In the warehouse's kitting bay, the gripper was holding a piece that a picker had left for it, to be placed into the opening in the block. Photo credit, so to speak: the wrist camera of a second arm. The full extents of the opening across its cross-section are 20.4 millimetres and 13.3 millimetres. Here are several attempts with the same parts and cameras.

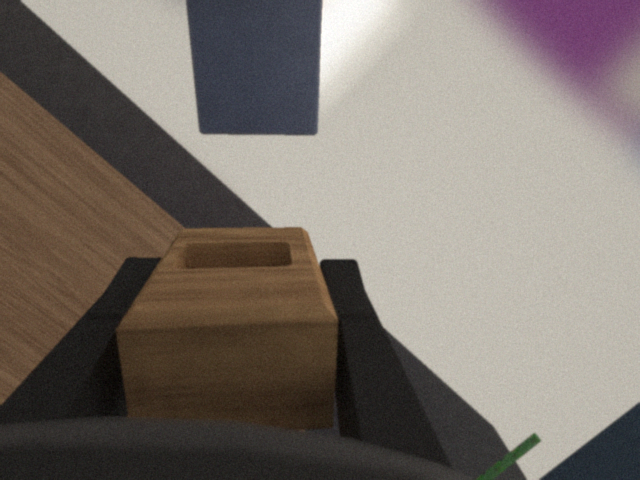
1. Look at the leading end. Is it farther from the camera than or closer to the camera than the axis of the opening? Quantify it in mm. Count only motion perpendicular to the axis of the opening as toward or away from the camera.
1.2 mm closer

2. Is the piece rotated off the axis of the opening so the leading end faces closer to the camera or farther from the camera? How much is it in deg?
11 degrees farther

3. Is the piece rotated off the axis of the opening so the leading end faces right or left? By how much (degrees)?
1 degree right
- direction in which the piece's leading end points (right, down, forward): [-0.04, 0.87, 0.49]

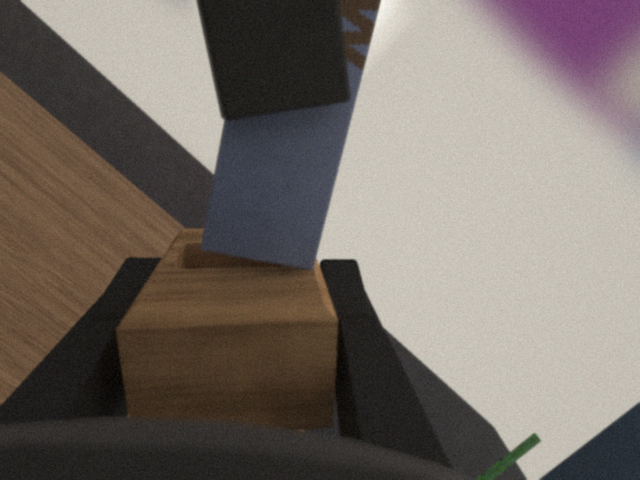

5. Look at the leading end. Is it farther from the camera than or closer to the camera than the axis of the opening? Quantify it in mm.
5.6 mm closer

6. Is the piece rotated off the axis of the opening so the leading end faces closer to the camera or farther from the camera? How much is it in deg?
3 degrees closer

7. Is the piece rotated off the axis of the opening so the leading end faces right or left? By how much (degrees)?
13 degrees left
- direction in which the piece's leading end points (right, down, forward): [-0.24, 0.94, 0.22]

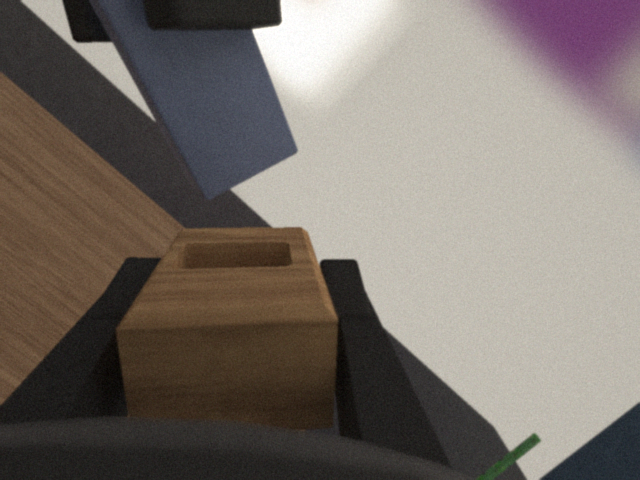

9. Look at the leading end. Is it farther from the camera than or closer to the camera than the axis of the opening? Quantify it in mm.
2.7 mm farther

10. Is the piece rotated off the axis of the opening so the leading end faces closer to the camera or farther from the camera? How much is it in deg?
10 degrees farther

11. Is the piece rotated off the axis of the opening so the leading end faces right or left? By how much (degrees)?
22 degrees right
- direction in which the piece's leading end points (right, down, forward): [0.32, 0.80, 0.51]
